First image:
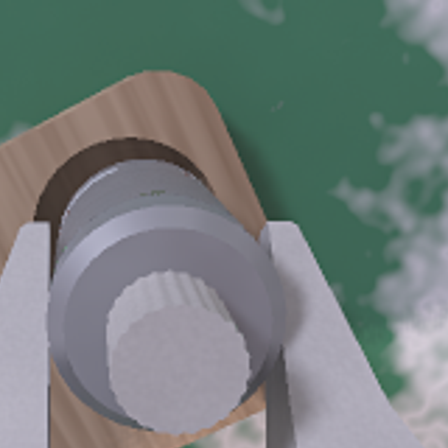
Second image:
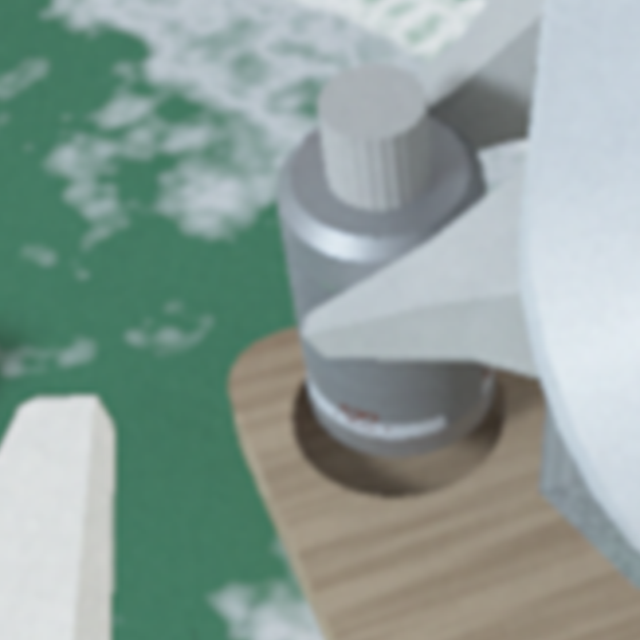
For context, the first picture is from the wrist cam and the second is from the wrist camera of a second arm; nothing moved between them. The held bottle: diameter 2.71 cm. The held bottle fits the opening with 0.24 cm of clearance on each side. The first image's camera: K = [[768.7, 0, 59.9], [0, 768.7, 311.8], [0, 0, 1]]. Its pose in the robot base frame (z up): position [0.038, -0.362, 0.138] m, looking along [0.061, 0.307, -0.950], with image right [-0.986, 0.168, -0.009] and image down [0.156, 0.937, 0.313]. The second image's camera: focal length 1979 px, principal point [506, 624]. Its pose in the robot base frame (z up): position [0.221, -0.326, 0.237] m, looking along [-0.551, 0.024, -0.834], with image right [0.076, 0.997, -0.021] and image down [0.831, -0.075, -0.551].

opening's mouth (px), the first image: [126, 233]
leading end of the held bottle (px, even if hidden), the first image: [140, 240]
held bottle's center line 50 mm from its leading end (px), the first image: [172, 346]
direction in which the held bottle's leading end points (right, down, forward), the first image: [0.03, -0.31, 0.95]
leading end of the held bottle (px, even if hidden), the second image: [403, 391]
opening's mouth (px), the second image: [398, 412]
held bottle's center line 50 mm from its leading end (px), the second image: [376, 141]
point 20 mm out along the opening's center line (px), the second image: [389, 320]
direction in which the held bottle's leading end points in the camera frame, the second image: [0.02, 0.53, 0.85]
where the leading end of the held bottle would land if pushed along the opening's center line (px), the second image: [404, 401]
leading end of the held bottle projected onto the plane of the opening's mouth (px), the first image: [139, 237]
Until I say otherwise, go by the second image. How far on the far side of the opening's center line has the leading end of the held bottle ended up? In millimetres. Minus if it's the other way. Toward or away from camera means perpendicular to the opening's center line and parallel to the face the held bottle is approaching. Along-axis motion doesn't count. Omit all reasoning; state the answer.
2.0
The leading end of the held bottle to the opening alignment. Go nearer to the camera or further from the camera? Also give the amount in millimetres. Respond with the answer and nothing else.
nearer, 2.0 mm
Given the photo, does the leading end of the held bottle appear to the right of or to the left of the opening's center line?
right
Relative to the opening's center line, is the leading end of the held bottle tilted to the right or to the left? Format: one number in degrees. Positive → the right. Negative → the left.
0
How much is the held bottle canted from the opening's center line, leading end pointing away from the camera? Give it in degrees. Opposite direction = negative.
1
